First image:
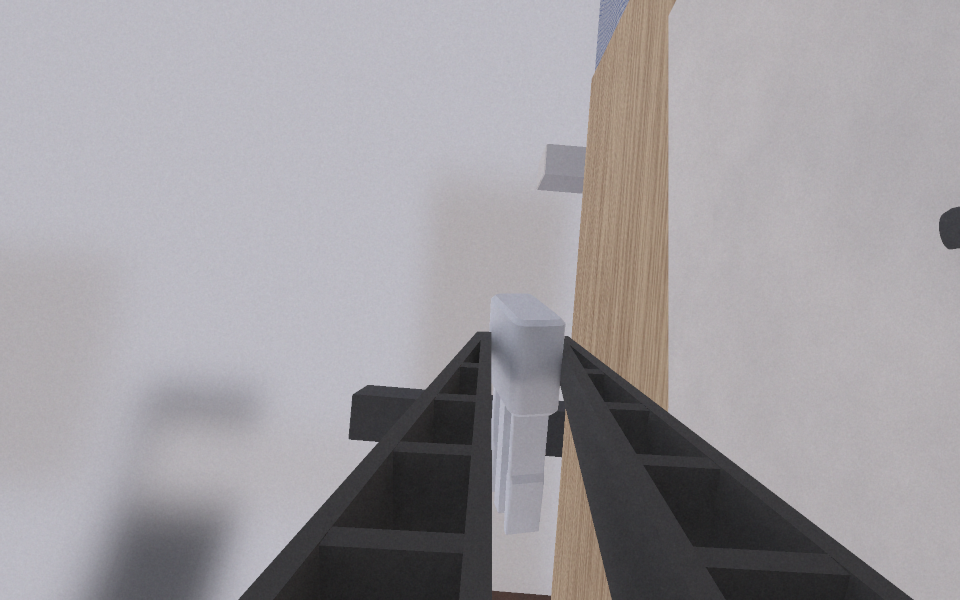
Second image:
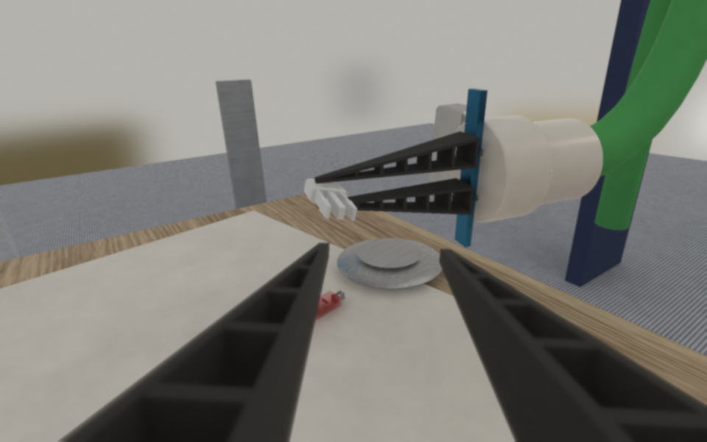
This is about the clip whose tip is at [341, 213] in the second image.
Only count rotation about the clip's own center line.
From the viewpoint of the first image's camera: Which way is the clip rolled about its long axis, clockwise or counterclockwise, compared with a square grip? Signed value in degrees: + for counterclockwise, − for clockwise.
14
